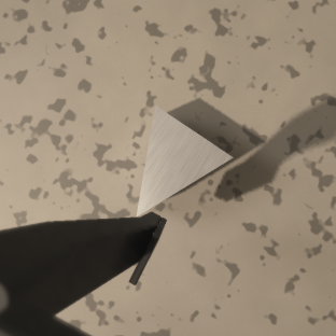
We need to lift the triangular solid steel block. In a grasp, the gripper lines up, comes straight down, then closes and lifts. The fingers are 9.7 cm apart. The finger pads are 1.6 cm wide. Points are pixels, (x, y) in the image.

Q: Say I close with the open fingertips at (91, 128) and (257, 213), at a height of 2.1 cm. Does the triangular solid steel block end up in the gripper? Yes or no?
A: Yes
